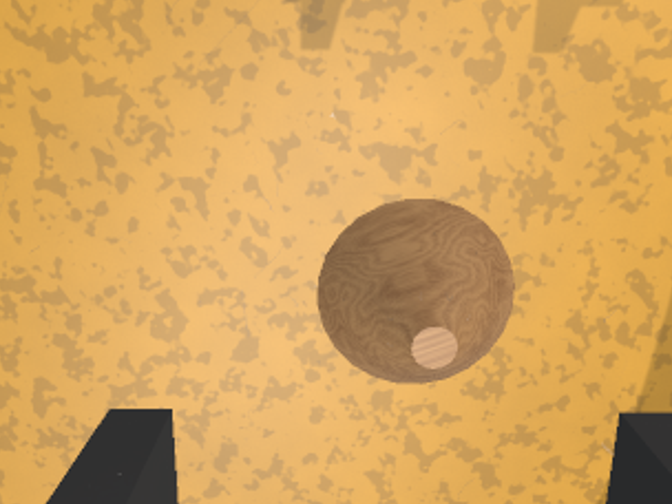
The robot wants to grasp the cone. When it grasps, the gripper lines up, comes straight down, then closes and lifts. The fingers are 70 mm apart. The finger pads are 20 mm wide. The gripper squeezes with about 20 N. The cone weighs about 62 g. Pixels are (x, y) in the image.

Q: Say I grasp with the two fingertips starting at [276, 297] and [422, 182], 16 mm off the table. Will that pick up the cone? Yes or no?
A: No
